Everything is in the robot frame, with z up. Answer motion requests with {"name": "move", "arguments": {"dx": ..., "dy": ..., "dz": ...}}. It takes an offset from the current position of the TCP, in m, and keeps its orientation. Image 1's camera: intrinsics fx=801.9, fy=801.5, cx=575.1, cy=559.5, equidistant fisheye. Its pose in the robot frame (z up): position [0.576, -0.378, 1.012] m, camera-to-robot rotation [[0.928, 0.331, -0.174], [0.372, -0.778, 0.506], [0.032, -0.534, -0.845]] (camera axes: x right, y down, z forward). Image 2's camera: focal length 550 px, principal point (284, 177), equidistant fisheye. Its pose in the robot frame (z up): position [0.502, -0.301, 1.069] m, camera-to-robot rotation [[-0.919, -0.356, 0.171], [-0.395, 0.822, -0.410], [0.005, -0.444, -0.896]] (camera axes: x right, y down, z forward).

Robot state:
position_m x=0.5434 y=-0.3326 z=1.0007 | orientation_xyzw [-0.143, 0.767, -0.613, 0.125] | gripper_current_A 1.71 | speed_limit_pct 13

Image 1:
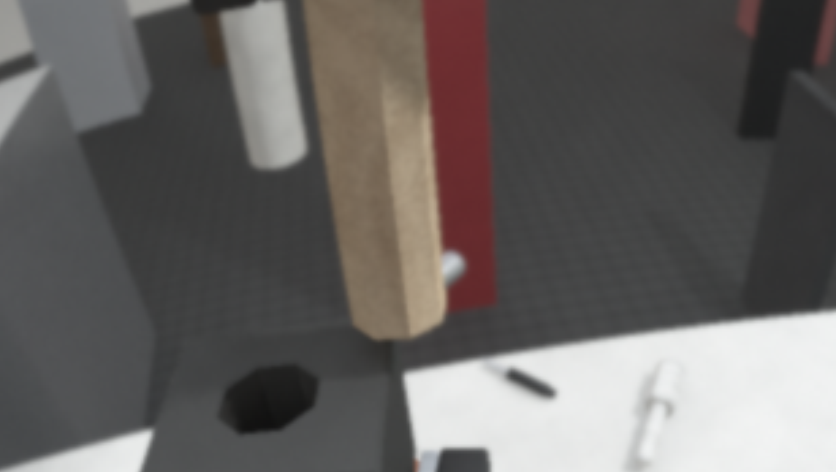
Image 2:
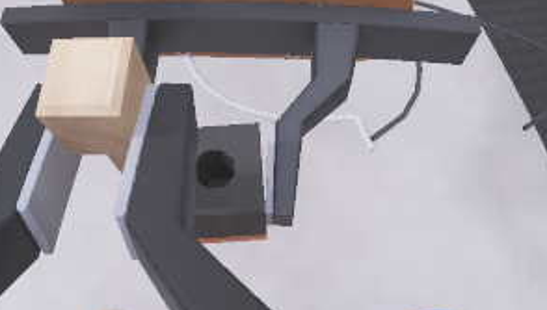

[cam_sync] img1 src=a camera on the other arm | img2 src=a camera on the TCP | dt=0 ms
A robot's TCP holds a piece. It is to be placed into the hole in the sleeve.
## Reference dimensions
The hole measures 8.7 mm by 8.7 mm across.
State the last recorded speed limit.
13%
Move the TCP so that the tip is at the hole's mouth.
{"name": "move", "arguments": {"dx": -0.0077, "dy": -0.0102, "dz": -0.0025}}
